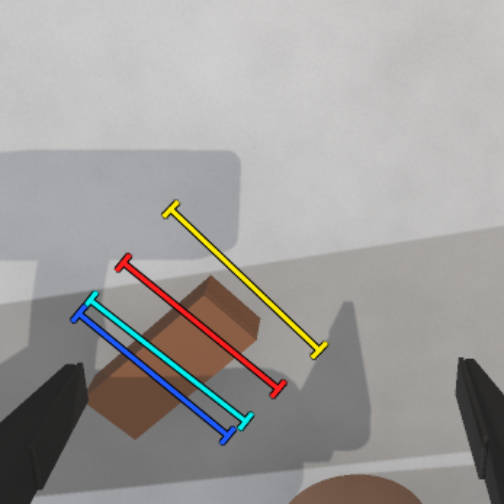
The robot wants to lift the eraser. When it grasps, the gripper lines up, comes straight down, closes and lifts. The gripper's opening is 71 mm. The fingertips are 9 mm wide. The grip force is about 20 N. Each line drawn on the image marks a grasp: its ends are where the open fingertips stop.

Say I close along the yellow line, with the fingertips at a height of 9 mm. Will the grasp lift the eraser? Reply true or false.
false
